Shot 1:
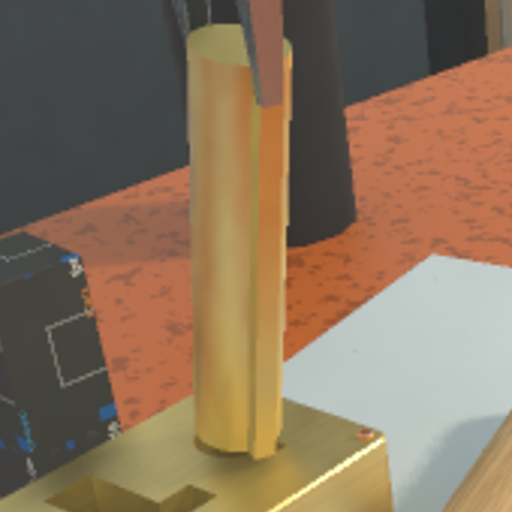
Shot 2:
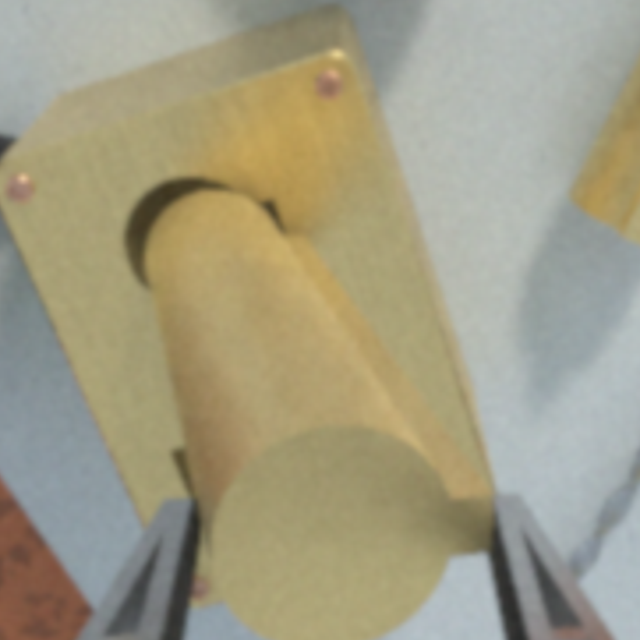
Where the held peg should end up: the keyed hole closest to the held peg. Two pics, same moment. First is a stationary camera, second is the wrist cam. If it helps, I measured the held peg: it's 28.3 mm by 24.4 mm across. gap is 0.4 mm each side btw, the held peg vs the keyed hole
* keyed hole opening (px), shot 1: (236, 435)
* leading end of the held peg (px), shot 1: (237, 426)
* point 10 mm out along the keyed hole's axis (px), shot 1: (231, 405)
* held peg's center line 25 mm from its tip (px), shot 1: (238, 353)
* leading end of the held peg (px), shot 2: (214, 257)
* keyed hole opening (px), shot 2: (193, 243)
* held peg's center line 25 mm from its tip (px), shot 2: (230, 296)
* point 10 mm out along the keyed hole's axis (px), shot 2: (188, 262)
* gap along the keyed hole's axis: 5 mm
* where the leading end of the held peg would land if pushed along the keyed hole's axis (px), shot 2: (216, 248)
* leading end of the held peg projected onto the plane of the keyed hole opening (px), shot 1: (240, 442)
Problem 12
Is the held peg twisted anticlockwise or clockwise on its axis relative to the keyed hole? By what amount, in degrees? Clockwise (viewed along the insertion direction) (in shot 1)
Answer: 17.8° clockwise
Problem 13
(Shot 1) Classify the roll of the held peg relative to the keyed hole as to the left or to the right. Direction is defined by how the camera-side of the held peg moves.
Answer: left
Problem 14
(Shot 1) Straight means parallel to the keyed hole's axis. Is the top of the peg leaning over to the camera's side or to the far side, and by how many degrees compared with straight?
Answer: To the camera's side, 8.4 degrees.
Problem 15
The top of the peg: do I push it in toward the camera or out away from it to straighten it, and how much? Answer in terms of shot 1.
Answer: Out away from the camera, 8.4 degrees
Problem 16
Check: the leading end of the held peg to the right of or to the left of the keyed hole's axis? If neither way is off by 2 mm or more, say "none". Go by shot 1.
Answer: none
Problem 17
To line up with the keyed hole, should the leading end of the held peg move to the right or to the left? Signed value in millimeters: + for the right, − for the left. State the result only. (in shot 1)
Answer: -1
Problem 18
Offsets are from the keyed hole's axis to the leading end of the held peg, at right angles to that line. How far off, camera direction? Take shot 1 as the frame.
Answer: 4 mm too close to the camera.
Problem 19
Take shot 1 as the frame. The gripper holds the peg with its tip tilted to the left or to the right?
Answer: The tip is tilted to the left.
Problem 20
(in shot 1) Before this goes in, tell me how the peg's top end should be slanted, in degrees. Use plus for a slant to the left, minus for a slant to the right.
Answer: +8.3°
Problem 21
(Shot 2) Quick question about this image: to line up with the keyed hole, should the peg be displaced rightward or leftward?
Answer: It should be displaced leftward.
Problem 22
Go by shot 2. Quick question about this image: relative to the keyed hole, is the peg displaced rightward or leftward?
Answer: It's displaced rightward.
